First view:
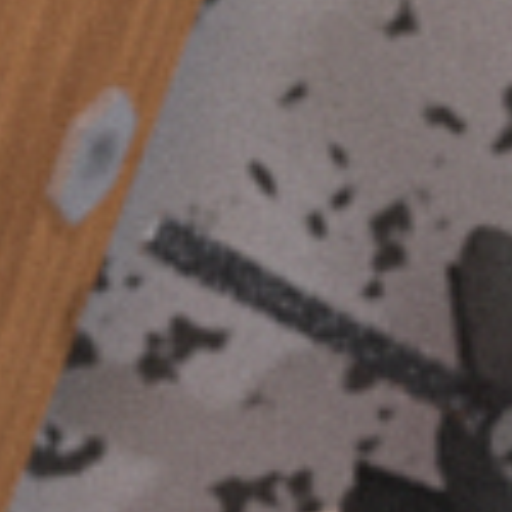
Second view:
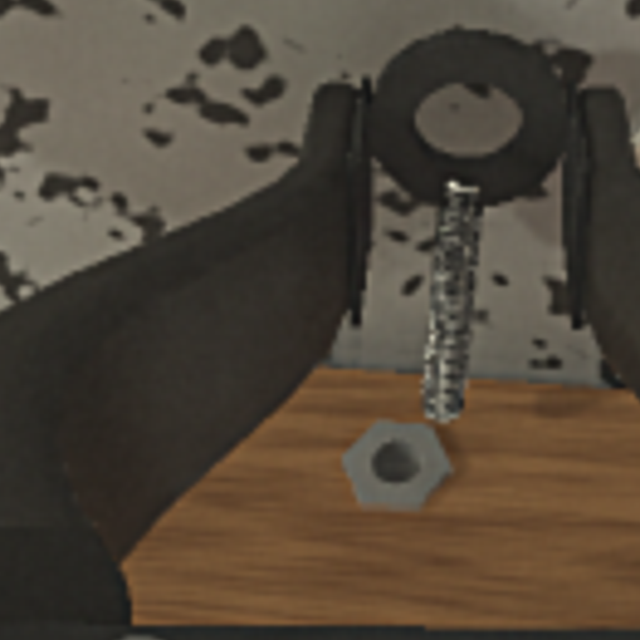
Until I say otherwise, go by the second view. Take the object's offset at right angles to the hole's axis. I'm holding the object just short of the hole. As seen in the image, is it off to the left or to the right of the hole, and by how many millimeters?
To the right, 5.6 mm
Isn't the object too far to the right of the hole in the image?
Yes
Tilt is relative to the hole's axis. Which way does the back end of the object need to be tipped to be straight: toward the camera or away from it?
The back end needs to be tipped toward the camera.
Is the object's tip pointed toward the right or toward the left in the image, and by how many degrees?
Toward the left, 5.2°
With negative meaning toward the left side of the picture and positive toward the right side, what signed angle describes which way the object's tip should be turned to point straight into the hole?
+5.2°
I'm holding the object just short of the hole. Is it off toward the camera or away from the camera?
It's off away from the camera.
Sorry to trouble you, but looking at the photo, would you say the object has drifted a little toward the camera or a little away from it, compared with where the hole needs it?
away
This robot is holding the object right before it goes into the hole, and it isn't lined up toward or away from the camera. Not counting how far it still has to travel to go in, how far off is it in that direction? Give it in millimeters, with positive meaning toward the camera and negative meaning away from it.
-2.8 mm
